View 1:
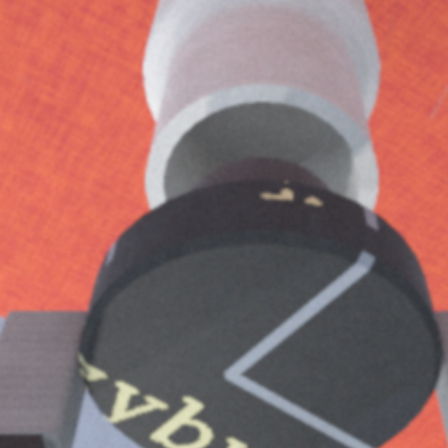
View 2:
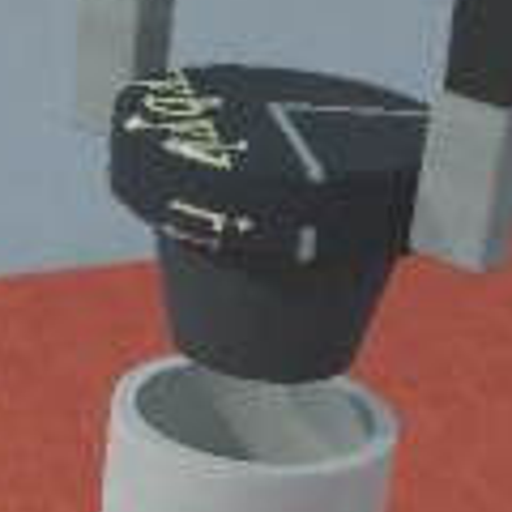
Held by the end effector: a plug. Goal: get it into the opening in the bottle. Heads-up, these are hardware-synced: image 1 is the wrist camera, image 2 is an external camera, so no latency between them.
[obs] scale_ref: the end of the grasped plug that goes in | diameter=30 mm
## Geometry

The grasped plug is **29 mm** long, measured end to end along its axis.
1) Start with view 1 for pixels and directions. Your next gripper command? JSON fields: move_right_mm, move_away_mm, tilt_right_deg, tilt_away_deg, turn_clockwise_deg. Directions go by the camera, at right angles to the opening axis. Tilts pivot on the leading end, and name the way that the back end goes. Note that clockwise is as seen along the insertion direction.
{"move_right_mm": 0.2, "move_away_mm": -0.1, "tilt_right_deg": 0, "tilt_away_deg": 0, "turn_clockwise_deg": 0}
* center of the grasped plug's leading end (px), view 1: [260, 225]
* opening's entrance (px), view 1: [262, 190]
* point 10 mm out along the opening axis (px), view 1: [262, 229]
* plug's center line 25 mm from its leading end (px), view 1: [260, 351]
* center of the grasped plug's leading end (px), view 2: [262, 344]
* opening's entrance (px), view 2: [255, 410]
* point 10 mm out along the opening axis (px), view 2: [265, 336]
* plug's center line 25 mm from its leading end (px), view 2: [288, 149]
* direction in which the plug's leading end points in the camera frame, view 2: [-0.11, 0.88, 0.47]
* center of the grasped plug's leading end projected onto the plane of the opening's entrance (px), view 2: [254, 409]
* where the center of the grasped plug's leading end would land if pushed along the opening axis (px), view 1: [260, 190]
